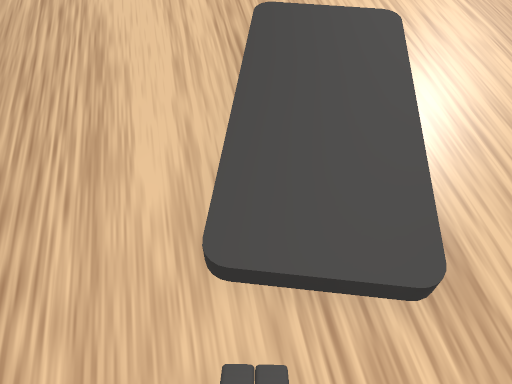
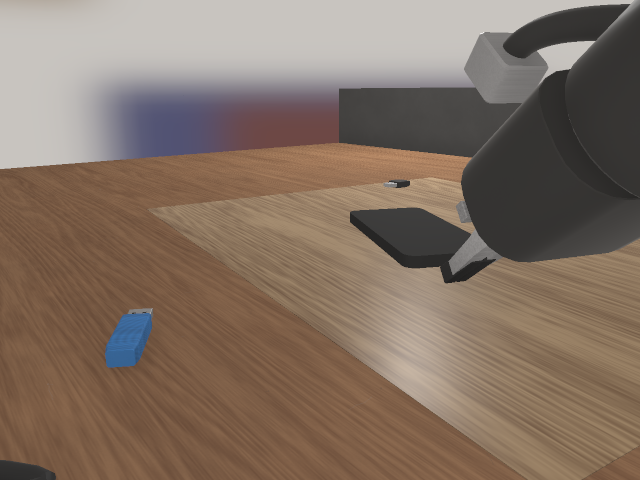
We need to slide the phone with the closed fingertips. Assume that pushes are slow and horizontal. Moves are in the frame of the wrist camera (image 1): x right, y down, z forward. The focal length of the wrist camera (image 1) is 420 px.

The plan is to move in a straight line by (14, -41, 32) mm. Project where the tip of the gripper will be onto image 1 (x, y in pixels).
(297, 214)

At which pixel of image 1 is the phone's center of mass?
(323, 112)

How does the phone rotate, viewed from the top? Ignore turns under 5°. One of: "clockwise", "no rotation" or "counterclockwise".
no rotation

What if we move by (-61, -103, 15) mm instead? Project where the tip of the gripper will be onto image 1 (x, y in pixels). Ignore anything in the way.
(43, 3)
